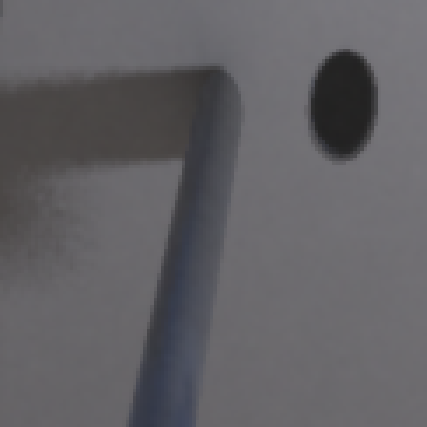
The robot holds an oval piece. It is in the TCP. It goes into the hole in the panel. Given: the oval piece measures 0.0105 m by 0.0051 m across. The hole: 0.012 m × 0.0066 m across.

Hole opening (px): [342, 107]
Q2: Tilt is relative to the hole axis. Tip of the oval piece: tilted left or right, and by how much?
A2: Right by 3°
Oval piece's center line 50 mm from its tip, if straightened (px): [211, 355]
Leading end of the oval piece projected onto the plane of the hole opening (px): [219, 110]
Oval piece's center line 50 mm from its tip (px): [177, 343]
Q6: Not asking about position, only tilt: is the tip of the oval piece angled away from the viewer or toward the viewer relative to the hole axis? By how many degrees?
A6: Away, 1°
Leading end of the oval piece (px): [218, 117]
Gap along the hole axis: 2 mm
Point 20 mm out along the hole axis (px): [351, 187]
